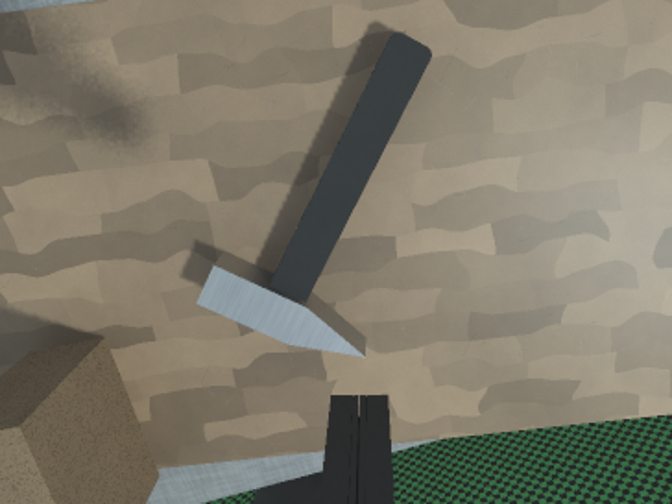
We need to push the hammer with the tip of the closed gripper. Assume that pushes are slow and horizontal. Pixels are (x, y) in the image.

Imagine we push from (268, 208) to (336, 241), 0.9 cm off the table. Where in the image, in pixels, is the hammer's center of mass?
(281, 293)

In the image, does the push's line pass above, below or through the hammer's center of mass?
Above it

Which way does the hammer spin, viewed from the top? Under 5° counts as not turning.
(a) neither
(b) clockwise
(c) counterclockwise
b
